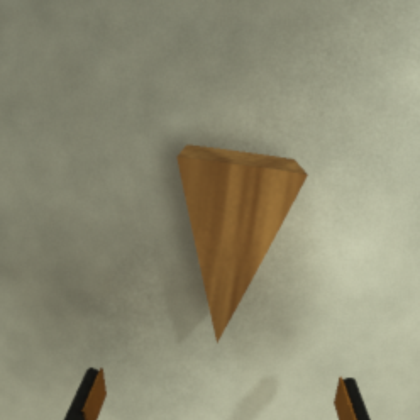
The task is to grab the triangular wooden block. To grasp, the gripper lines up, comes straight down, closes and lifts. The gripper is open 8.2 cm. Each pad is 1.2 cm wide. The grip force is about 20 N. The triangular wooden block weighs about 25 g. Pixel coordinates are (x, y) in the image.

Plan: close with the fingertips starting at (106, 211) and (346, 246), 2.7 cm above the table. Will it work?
Yes.
